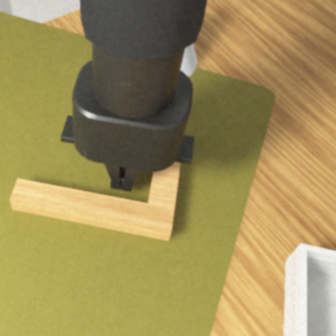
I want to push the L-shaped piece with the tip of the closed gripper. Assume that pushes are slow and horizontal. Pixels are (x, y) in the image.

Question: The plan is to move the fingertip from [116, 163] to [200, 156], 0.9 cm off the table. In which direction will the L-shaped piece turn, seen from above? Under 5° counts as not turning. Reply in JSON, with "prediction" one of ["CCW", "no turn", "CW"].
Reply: {"prediction": "CW"}
